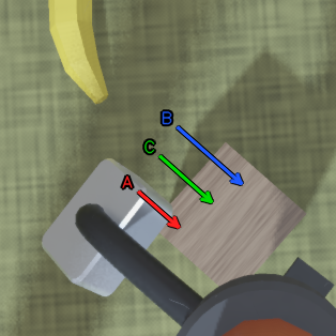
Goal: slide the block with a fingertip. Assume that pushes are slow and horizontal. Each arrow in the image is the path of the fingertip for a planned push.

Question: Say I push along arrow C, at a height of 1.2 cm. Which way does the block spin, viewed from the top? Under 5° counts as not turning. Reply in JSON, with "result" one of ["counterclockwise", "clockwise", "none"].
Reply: {"result": "none"}
